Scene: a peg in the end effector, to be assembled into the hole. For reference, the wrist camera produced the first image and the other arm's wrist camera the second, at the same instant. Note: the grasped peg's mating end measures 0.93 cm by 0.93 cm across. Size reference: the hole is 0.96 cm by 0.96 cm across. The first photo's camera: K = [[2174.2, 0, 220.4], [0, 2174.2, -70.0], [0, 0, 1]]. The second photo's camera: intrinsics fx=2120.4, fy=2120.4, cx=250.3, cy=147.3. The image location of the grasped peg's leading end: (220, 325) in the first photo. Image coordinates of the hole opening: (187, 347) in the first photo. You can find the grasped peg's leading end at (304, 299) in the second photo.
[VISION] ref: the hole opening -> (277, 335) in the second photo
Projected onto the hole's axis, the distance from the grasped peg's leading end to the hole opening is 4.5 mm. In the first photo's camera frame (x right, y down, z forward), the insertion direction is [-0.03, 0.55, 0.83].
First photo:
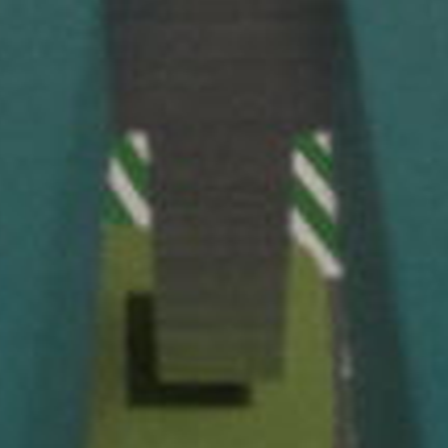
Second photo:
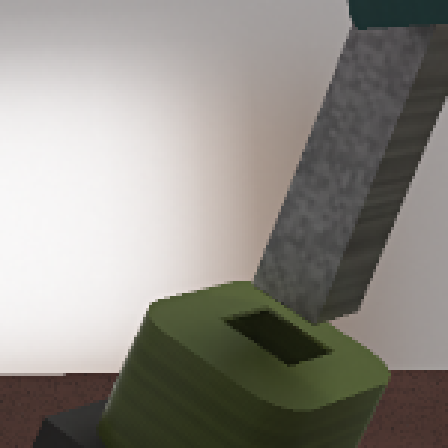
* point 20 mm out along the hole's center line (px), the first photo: (192, 235)
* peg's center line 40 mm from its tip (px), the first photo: (220, 40)
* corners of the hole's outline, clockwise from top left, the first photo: (125, 291), (246, 290), (250, 405), (125, 407)
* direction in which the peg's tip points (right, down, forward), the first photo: [0.00, 0.58, 0.81]
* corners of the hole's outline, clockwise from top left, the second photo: (222, 319), (267, 307), (331, 351), (288, 364)
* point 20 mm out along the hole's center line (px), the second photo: (347, 182)
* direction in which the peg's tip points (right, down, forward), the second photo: [-0.34, 0.88, 0.33]
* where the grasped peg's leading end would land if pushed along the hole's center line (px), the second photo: (289, 332)
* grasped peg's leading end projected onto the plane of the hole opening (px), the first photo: (219, 348)
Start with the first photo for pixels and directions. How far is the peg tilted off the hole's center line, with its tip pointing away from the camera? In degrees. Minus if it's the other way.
-2
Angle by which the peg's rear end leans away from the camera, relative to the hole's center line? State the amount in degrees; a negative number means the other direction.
2
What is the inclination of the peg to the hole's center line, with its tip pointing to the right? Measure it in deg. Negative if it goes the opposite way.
2
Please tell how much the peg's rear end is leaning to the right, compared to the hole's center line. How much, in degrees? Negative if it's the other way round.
-2
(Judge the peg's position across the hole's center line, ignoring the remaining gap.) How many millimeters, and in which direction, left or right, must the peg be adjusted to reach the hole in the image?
2.5 mm, left
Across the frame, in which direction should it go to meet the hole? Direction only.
left
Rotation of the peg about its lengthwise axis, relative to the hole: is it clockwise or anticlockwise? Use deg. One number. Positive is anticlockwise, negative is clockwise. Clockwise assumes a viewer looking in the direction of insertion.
-1
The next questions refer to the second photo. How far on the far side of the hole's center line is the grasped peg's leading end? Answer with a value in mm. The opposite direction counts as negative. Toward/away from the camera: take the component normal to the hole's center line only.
2.2
